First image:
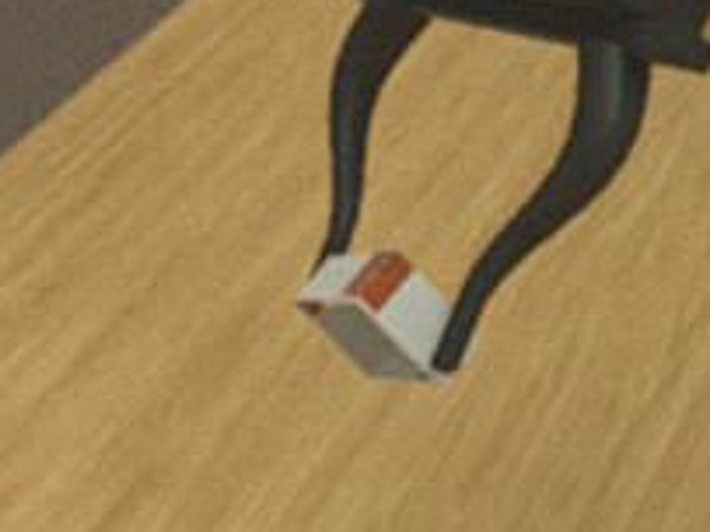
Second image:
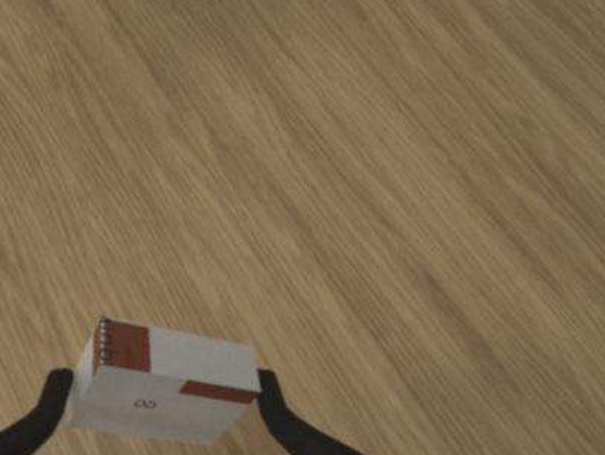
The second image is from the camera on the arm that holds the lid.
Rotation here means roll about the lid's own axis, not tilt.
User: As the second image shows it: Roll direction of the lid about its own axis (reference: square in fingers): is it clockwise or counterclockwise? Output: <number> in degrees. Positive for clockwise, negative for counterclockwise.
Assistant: 21

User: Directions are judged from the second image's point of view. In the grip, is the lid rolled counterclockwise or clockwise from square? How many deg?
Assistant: 21° clockwise

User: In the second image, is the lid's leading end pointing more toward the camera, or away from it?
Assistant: away

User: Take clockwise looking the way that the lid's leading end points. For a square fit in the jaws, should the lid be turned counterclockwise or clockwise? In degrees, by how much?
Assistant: 21° counterclockwise

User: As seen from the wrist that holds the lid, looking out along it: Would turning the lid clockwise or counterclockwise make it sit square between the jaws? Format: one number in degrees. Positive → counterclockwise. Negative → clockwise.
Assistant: 21
